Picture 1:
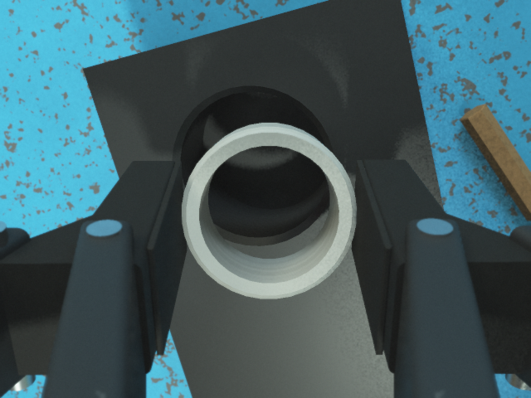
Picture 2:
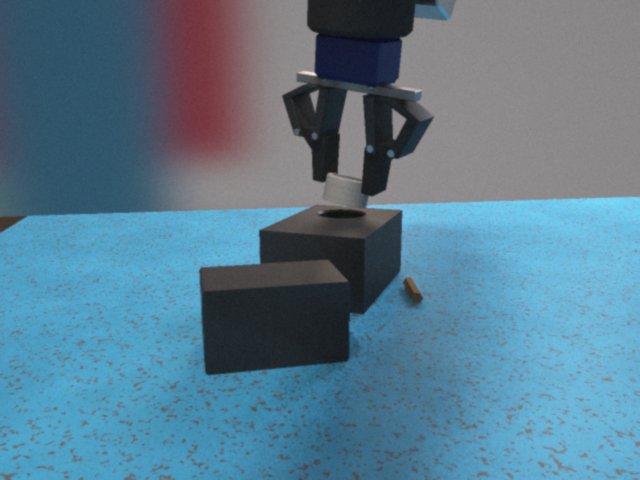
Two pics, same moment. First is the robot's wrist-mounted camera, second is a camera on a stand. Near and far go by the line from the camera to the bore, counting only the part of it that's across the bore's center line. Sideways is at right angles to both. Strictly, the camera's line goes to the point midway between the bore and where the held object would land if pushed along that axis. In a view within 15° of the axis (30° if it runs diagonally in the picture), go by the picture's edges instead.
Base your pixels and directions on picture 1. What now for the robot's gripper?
Tilt the held insert's tail end 3.3° left and 11.7° to the far side, pivoting on its leading end. Shift the held insert 6.2 mm left and 1.0 mm to the near side. Then slide it straight in.
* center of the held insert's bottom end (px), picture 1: (269, 199)
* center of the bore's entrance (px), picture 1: (252, 168)
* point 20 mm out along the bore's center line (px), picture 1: (233, 196)
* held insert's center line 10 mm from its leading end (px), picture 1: (269, 208)
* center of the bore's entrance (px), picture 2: (341, 213)
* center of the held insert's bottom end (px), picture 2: (344, 202)
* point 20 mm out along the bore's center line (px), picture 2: (341, 184)
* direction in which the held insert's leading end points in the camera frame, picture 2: [-0.21, 0.96, 0.19]
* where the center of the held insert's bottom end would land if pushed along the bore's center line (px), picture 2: (344, 215)
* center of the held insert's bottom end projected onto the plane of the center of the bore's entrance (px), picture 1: (275, 187)
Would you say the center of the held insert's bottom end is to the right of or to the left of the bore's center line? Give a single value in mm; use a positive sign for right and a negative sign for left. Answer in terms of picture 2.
1.9
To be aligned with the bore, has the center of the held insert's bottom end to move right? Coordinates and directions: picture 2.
no
